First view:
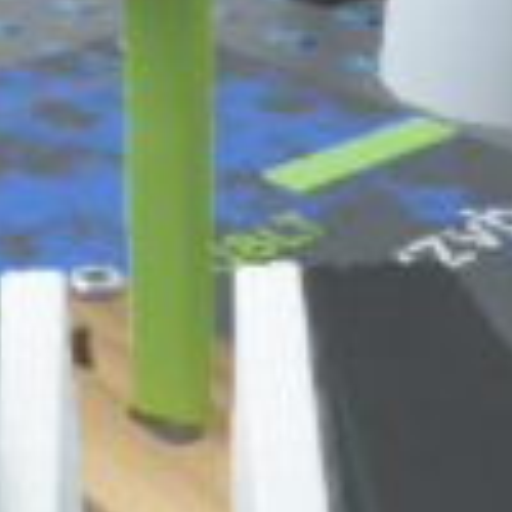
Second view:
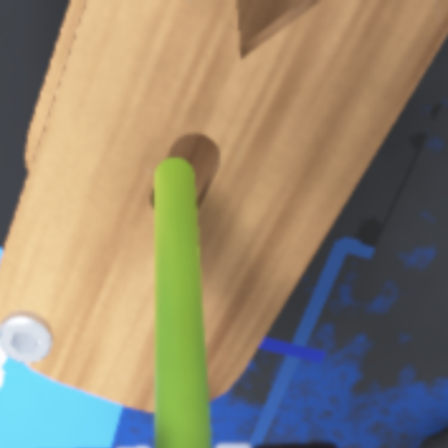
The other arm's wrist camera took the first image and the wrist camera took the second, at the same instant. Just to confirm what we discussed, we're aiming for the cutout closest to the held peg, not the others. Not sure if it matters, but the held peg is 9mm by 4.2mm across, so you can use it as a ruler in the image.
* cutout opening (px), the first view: (165, 421)
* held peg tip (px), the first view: (170, 413)
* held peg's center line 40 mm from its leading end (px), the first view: (167, 26)
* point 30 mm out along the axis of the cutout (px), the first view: (178, 152)
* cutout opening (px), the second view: (185, 179)
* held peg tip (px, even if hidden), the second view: (175, 198)
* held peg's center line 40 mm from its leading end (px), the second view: (182, 429)
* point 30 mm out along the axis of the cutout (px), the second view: (179, 357)
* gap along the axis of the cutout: 1.9 mm
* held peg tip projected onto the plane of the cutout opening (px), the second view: (175, 189)
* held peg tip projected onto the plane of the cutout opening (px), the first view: (169, 428)
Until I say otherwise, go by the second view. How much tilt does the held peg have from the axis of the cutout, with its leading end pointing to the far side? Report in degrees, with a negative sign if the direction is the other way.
4.7
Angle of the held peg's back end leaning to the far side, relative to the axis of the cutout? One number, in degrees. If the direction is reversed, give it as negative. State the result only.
-4.7
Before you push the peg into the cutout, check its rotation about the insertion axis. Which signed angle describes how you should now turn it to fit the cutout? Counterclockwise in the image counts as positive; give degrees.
-25.3°
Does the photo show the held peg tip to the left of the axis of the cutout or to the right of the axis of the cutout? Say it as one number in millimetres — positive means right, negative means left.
-1.0
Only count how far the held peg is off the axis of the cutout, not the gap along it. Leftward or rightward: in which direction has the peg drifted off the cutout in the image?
Leftward
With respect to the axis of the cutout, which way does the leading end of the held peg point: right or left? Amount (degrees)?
left, 1.9 degrees
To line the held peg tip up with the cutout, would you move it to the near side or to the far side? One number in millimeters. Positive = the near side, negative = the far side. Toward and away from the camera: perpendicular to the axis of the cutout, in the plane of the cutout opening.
1.1
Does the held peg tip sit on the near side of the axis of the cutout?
no
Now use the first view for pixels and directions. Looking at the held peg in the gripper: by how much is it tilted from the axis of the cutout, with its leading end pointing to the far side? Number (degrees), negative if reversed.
-4.0
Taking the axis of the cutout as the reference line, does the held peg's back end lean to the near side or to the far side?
far side
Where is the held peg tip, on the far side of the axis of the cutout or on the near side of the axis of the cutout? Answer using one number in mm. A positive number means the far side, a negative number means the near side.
-1.4
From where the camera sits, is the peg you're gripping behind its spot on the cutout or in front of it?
In front
